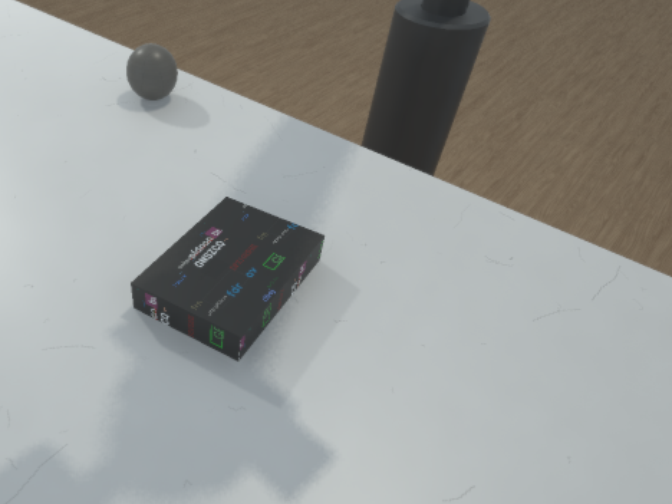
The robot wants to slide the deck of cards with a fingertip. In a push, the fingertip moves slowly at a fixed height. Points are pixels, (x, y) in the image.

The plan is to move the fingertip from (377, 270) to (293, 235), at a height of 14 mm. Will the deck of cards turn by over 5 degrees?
Yes
